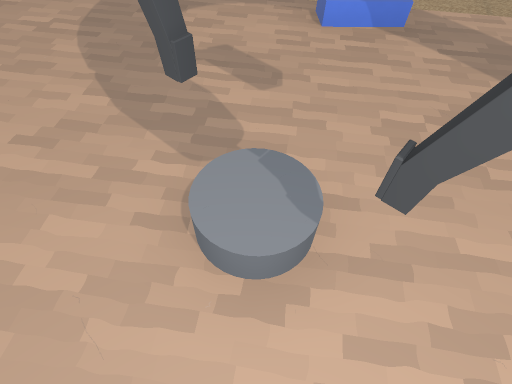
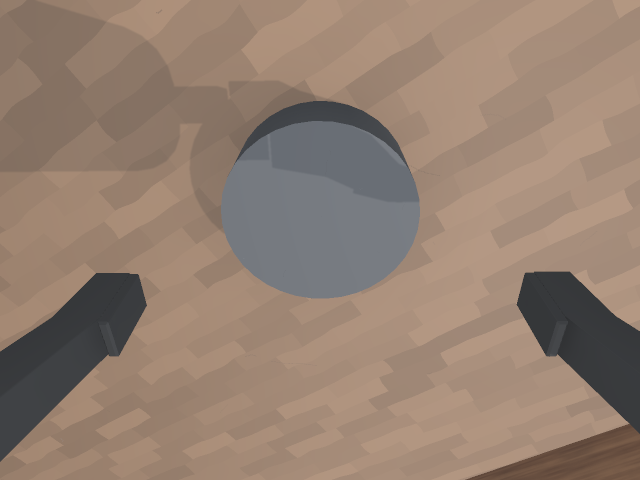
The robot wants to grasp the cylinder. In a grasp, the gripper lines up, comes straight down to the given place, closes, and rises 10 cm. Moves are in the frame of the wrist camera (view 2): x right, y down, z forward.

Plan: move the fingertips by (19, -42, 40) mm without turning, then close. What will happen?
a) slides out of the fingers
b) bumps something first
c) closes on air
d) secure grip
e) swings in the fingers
b

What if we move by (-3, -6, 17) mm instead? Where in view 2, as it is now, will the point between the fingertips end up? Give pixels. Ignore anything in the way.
(316, 263)

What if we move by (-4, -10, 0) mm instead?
(315, 250)

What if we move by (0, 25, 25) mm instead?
(328, 359)

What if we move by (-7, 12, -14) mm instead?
(301, 347)

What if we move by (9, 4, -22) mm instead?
(374, 320)

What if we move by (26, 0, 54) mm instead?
(395, 273)

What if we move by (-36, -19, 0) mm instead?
(189, 215)
